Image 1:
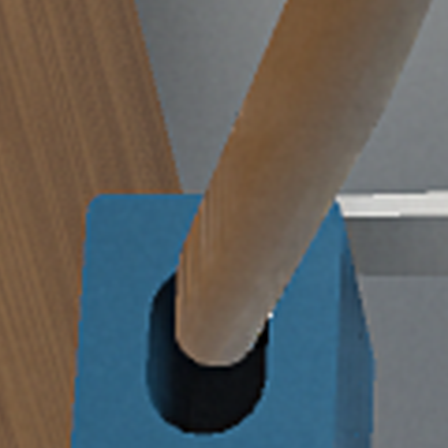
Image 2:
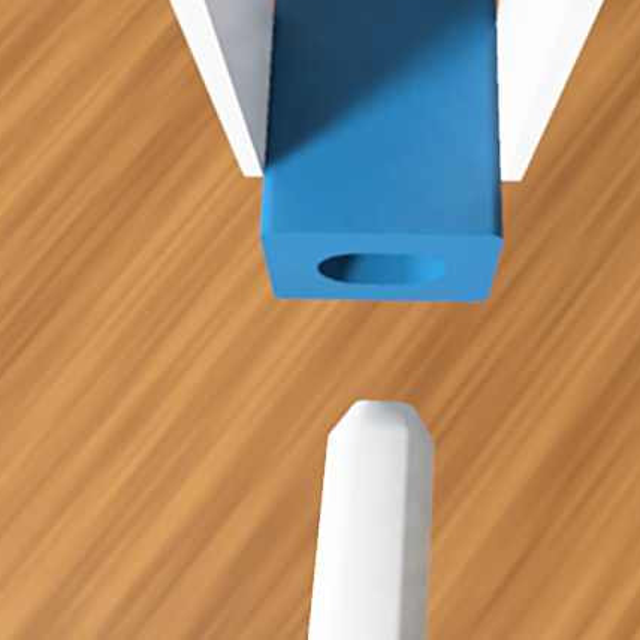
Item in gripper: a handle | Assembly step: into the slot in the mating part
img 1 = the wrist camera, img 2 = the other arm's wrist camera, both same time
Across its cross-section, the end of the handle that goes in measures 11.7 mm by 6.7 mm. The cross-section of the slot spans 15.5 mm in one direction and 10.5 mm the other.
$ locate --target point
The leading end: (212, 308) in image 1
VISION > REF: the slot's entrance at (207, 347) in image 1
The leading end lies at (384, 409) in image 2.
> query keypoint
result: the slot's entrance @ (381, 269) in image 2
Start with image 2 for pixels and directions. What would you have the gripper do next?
Swing the handle's tail end 3 degrees right and 13 degrees farther from the camera, pivoting on its leading end. Move the handle 2.2 mm farther from the camera. Then guide it straight in.
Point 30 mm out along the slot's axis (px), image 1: (169, 266)
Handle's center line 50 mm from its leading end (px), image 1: (308, 109)
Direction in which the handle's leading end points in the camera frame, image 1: [-0.28, 0.35, 0.89]
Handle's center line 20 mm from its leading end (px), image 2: (372, 583)
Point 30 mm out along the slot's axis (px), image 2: (377, 521)
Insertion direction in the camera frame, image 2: [0.00, -0.92, 0.38]
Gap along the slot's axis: 17.8 mm
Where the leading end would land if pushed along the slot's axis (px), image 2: (386, 263)
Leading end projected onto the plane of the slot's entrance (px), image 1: (232, 353)
